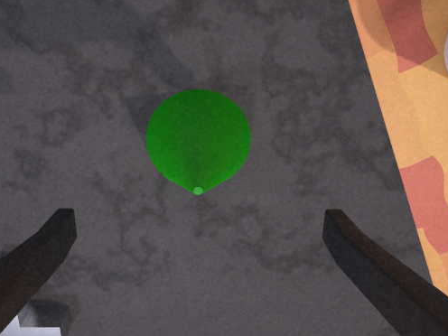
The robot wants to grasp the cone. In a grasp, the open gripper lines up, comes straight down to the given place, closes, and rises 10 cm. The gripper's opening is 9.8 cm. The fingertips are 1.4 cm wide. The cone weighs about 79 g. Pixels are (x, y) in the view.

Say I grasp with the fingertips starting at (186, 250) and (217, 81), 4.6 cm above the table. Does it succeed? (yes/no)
yes
